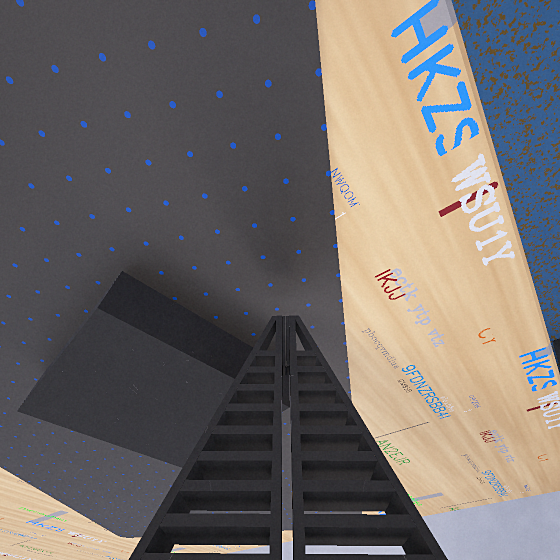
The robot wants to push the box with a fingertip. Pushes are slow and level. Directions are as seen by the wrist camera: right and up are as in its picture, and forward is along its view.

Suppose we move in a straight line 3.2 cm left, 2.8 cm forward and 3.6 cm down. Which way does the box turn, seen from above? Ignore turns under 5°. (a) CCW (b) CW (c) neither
b

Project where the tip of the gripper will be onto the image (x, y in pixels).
[220, 384]

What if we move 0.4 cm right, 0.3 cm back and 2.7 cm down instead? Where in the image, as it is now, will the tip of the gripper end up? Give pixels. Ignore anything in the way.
[296, 389]

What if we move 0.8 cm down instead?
[284, 341]
